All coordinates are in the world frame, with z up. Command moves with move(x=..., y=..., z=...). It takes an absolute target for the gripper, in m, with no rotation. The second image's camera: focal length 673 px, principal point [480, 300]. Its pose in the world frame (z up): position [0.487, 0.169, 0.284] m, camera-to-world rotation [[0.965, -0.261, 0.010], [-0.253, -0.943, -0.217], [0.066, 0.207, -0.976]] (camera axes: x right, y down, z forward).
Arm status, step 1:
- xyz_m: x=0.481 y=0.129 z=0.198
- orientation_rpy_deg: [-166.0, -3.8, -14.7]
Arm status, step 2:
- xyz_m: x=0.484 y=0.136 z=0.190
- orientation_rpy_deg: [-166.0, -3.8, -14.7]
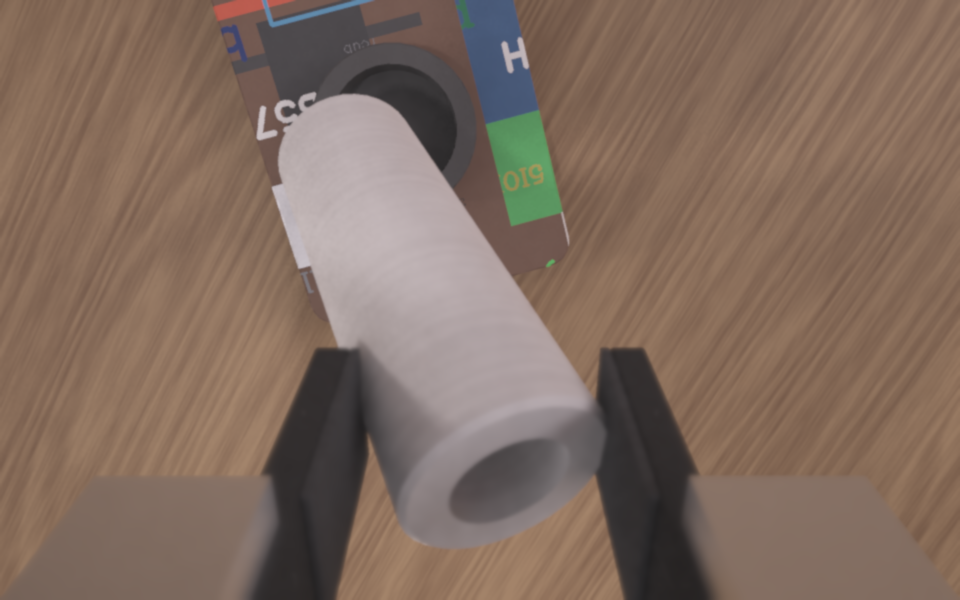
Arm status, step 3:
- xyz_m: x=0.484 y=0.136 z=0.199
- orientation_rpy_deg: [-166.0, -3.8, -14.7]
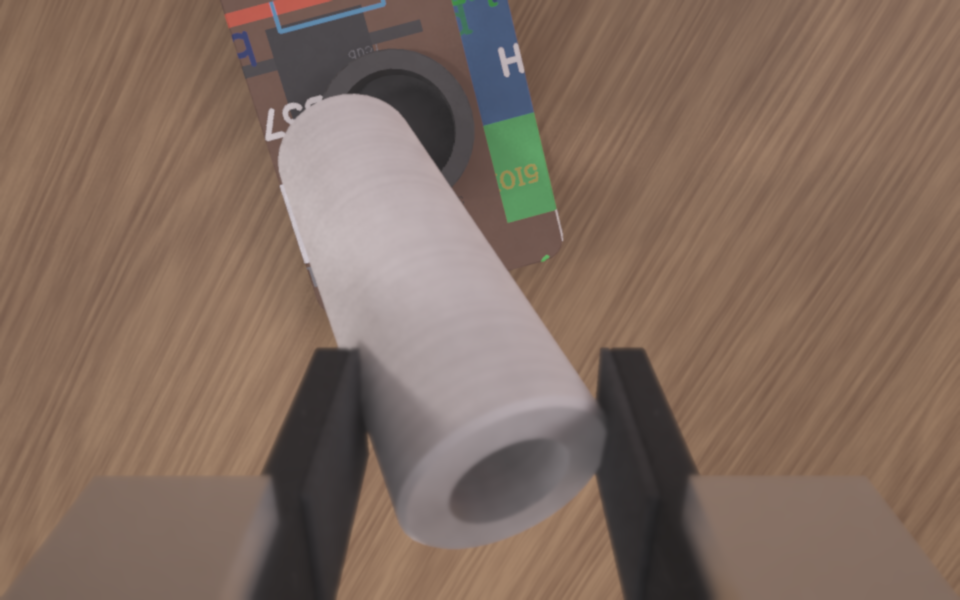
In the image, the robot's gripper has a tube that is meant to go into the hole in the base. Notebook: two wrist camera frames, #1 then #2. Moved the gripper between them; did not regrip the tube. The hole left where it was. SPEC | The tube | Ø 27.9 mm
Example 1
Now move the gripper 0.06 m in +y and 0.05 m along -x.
move(x=0.434, y=0.196, z=0.199)
